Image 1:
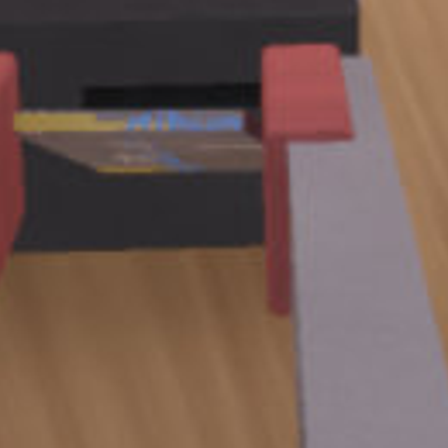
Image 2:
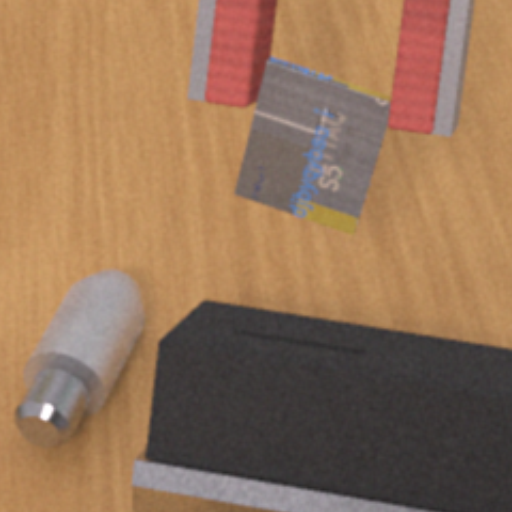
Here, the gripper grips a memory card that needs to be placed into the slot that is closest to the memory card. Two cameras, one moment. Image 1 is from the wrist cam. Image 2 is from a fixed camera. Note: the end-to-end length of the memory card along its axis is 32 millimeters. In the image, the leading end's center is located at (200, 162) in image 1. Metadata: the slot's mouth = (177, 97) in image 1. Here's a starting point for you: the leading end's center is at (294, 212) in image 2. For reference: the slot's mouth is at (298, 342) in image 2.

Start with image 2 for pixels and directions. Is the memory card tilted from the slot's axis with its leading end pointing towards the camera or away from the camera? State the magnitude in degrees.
Away, 29.5 deg
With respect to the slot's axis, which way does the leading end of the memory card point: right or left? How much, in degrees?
Left, 6.7 deg
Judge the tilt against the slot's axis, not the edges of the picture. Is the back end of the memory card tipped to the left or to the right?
right
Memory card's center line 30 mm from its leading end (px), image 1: (131, 124)
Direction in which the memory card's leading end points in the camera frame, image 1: [0.16, 0.27, 0.95]
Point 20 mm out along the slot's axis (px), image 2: (311, 239)
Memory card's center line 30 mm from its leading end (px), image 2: (329, 88)
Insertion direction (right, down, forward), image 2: [-0.12, 0.99, 0.11]
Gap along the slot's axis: 25 mm
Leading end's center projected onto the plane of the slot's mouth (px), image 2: (279, 338)
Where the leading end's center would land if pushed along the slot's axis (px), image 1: (206, 96)
